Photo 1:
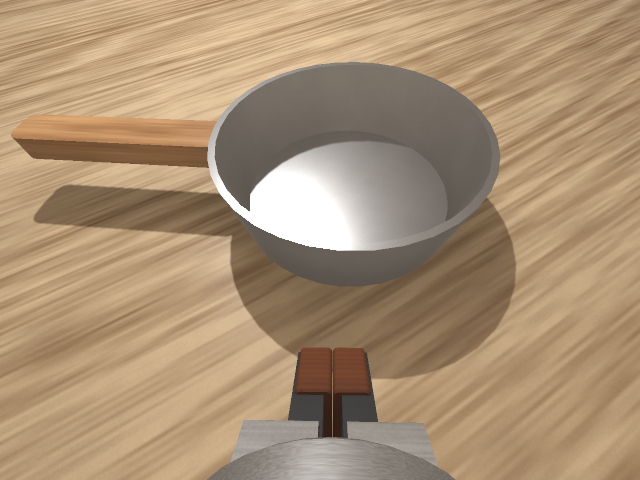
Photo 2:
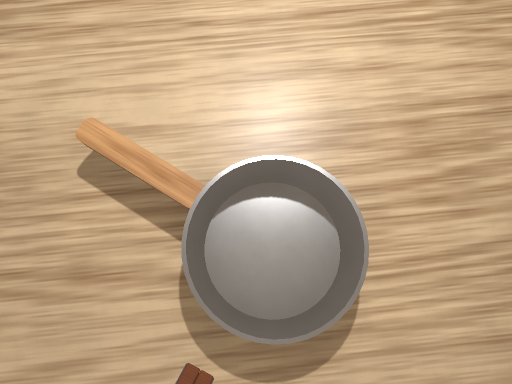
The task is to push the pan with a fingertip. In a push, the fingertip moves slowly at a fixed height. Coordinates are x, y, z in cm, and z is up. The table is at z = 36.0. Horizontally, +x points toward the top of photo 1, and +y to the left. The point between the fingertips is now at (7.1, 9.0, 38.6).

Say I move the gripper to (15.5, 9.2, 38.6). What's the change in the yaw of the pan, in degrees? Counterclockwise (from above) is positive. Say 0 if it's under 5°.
0

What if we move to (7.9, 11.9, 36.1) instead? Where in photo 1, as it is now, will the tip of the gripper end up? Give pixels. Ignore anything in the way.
(264, 374)

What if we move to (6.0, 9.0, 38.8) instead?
(333, 414)
